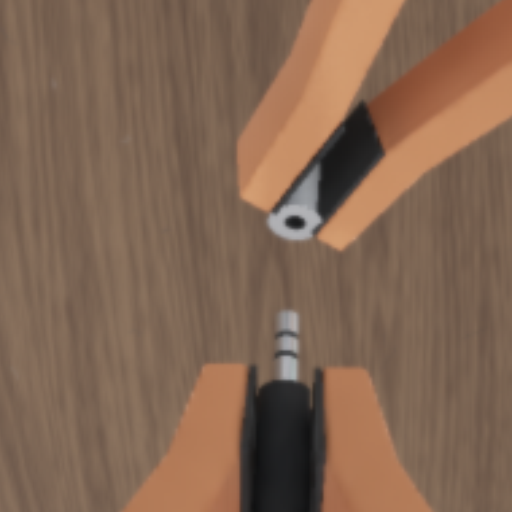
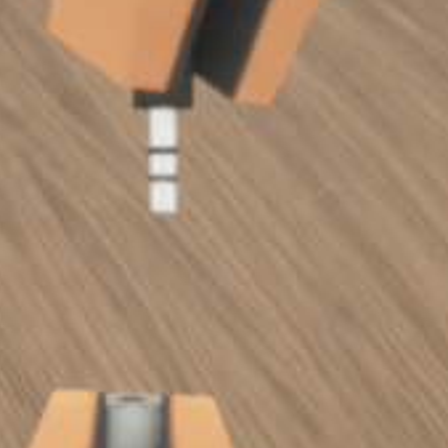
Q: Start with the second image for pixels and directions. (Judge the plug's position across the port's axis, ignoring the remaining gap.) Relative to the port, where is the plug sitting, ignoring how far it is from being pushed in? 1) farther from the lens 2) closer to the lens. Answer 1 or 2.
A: 2
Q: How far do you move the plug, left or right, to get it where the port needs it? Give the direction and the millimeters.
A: 3.9 mm left
